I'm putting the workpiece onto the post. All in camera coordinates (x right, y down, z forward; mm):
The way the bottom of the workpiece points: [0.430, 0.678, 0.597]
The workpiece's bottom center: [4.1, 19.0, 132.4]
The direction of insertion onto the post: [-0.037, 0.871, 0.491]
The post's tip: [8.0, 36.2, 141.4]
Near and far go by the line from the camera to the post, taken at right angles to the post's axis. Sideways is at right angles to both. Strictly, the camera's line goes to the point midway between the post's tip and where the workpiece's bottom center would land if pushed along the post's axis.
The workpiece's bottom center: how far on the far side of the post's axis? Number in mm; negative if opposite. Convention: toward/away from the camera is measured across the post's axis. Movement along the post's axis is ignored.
0.3

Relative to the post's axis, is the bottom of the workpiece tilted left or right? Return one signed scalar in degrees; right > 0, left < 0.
26

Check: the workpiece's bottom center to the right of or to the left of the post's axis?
Left

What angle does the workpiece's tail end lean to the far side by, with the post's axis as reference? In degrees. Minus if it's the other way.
-15
